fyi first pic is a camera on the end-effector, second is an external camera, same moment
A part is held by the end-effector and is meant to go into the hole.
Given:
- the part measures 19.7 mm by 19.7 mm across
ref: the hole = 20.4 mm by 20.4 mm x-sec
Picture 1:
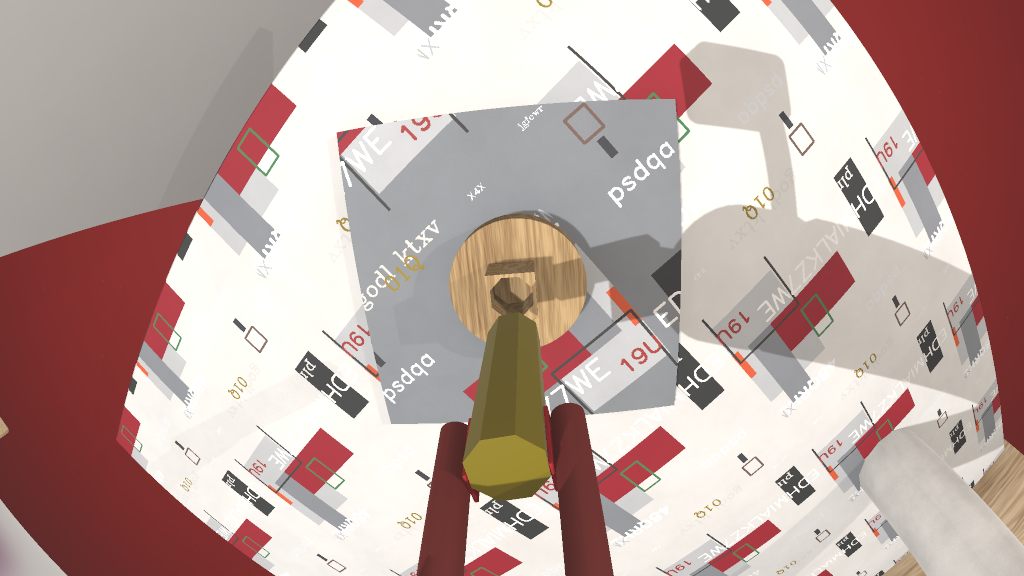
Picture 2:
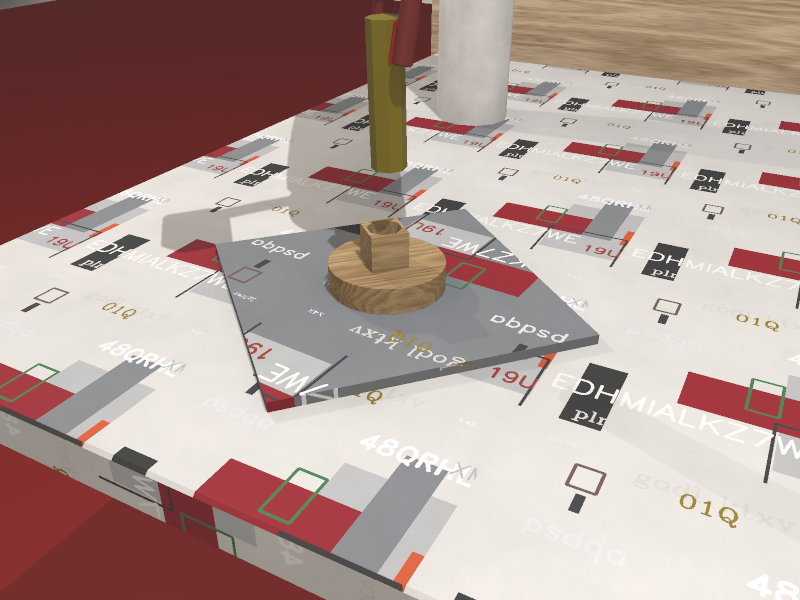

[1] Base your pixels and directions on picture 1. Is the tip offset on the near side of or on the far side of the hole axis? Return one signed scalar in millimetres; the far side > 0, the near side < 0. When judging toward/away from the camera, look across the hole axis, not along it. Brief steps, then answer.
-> Picture 1: tip at [514, 336], hole at [511, 297]
Picture 2: tip at [389, 167], hole at [384, 227]
Let g be the gap along the axis, d the offset away from picture 1's camera, and s the offset to the right in picture 1
s ≈ 2.6 mm
In picture 1 it looks 15.5 mm out along the axis: 0.32 g + 0.95 d - 0.02 s = 15.5
In picture 2 it looks 35.4 mm out along the axis: 0.91 g + 0.06 d + 0.41 s = 35.4
Solving: g = 37.5 mm, d = 3.7 mm
So: +3.7
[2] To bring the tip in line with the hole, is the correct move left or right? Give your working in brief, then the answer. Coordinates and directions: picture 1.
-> Tip at [514, 336], hole at [511, 297]
Gap along the axis ≈ 37.5 mm
Pushed straight in, it lands at [516, 305]
Its miss has a component of 5.3 px right
Scale that way ≈ 2.07 px/mm
Offset = 5.3 / 2.07 = 2.6 mm
So: Left
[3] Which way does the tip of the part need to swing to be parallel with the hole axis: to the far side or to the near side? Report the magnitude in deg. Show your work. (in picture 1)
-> Tip at [514, 336]
50 mm back along its center line: [510, 398]
If it were straight, that would be at [509, 401]
The difference has a component of 3.3 px to the near side
At about 2.77 px/mm, that's 3.3 / 2.77 = 1.2 mm
Its rear end leans asin(1.2 / 50) = 1° that way, so its tip points to the far side
So: Near side, 1 degree
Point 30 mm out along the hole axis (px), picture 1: [509, 320]
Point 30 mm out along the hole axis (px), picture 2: [383, 181]
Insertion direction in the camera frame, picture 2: [0.00, 0.87, 0.50]
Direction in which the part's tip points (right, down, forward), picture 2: [0.02, 0.87, 0.49]
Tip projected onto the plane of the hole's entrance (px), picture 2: [389, 225]
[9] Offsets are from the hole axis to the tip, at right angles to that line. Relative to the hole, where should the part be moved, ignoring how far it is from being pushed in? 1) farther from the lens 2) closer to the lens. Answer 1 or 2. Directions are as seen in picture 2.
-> 2
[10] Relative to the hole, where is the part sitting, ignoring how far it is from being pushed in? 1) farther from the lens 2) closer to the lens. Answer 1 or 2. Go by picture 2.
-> 1
